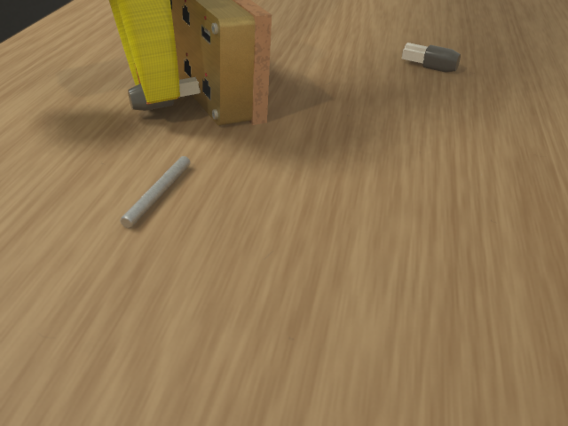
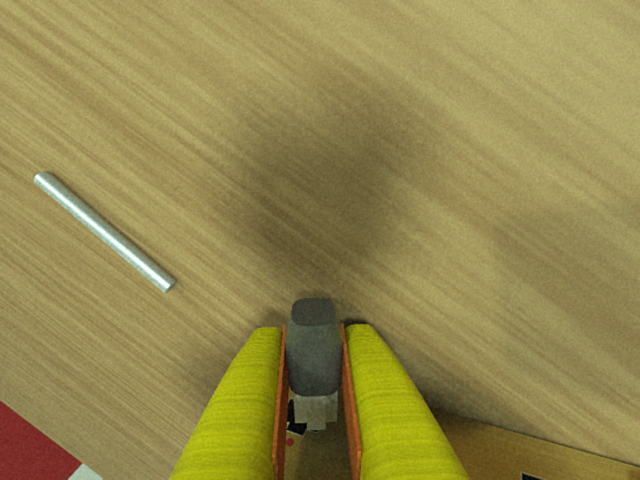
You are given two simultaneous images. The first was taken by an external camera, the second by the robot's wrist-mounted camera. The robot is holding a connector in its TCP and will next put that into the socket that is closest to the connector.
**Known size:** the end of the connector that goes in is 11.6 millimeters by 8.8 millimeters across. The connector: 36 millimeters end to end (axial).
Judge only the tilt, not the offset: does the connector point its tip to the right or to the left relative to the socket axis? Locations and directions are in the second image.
Left

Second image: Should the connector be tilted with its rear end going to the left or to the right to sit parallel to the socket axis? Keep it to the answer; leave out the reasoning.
Left

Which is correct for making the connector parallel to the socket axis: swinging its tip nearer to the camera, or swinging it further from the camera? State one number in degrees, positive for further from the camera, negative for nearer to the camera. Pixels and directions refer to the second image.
1.5

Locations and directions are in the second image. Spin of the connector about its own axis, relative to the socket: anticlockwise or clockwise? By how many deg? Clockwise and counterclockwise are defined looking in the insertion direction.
25.0° anticlockwise

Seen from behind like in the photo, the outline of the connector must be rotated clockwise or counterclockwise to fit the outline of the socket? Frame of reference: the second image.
clockwise

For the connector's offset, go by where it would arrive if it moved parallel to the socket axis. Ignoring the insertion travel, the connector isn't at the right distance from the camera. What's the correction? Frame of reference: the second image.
Move it farther from the camera.

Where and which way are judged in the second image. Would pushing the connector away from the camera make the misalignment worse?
No
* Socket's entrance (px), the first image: (206, 89)
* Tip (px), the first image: (197, 87)
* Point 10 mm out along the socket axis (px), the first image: (188, 92)
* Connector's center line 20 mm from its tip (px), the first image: (160, 94)
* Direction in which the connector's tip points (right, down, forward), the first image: [0.93, -0.23, 0.28]
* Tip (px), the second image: (315, 412)
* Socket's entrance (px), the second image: (302, 414)
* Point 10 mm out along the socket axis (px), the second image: (297, 393)
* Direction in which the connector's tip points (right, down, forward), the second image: [0.01, 0.89, 0.45]
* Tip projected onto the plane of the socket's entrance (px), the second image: (317, 419)
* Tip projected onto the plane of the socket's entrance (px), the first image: (203, 86)

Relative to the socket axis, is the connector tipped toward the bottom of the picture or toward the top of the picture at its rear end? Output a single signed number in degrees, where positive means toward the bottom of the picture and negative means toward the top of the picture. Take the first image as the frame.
2.9

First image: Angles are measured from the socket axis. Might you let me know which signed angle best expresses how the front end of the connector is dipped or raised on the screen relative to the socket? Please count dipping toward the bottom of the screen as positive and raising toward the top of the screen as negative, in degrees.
-2.9°
